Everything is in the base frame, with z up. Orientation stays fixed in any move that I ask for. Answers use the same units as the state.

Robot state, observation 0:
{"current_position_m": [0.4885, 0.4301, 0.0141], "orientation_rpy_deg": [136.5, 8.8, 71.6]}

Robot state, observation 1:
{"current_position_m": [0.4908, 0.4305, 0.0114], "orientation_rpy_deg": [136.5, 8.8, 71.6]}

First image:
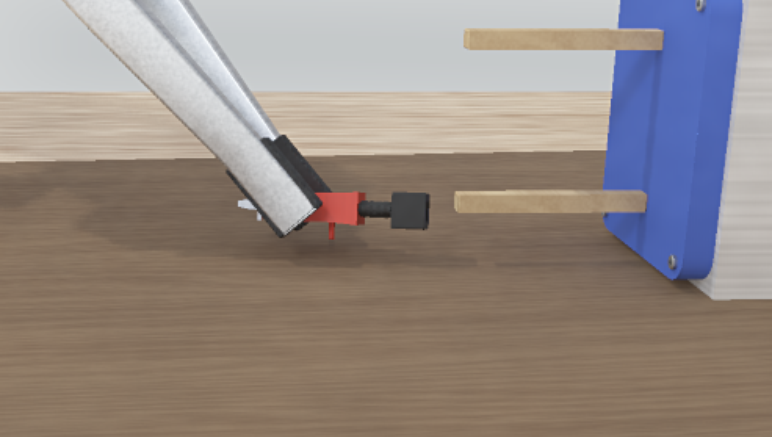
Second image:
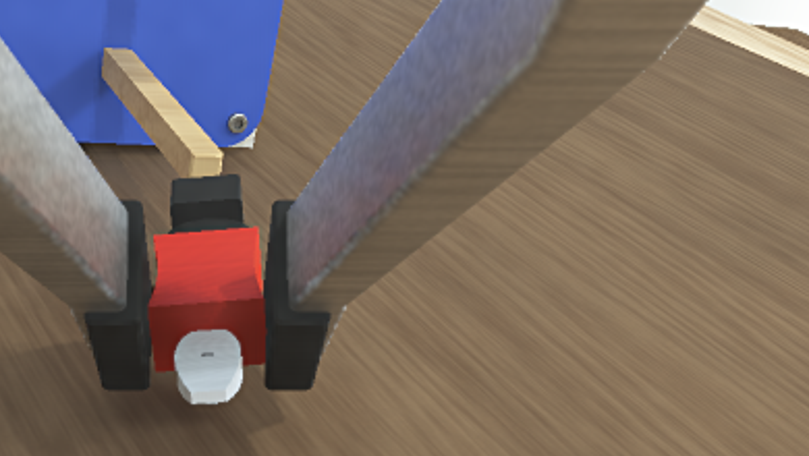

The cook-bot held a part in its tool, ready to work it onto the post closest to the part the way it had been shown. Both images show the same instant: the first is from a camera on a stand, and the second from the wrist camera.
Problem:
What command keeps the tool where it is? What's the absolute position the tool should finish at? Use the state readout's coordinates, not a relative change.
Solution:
[0.4908, 0.4305, 0.0114]
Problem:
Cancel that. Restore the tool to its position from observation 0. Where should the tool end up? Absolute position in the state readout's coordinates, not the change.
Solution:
[0.4885, 0.4301, 0.0141]
